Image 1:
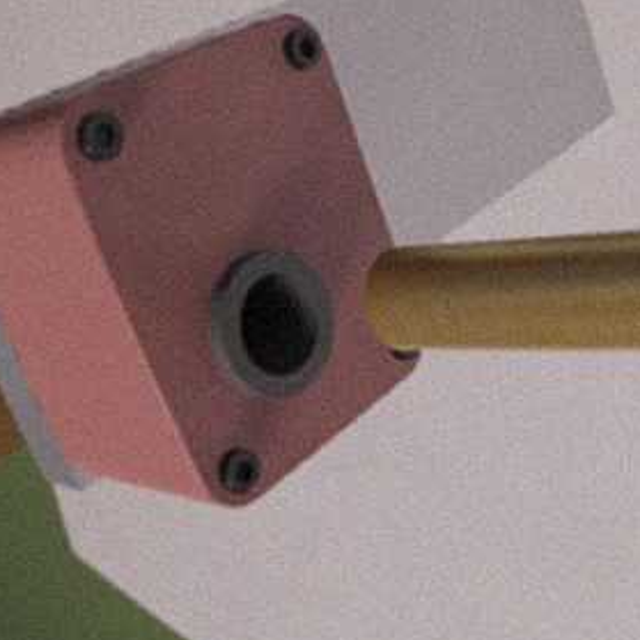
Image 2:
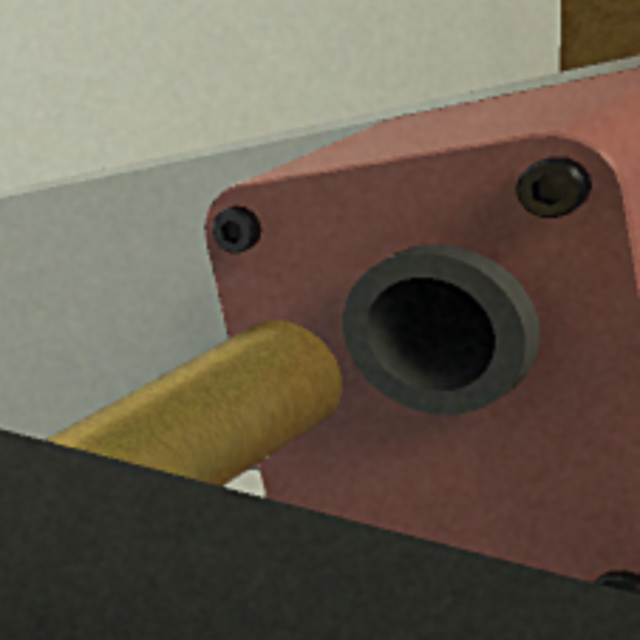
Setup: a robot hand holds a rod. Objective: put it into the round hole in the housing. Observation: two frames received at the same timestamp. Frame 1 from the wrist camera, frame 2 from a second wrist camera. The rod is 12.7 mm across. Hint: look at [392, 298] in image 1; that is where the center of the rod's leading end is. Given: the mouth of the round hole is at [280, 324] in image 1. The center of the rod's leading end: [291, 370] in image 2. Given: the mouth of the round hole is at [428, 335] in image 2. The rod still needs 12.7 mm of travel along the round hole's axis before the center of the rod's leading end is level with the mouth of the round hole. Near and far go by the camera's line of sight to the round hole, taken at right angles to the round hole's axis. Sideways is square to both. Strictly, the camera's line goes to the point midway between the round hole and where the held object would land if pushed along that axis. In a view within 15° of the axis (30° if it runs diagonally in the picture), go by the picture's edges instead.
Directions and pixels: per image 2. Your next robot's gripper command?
Move the rod 4 mm toward the bottom of the picture and 7 mm toward the viewer. Then guide it straight in.
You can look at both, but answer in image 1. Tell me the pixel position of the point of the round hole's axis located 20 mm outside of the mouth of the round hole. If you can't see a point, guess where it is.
[393, 325]
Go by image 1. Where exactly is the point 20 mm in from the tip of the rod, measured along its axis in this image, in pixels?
[521, 294]
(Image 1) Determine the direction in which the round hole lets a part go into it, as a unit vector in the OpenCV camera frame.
[-0.79, 0.13, 0.60]
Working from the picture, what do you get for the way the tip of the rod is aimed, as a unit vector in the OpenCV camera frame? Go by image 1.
[-0.78, 0.12, 0.61]
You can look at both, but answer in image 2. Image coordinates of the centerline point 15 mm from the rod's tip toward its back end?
[210, 418]
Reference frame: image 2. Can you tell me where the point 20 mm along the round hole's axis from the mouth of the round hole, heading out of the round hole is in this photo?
[325, 398]
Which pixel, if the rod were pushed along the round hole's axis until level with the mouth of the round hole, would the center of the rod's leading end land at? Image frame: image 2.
[354, 333]
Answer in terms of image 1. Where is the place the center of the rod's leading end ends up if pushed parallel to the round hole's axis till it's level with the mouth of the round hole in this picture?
[323, 299]
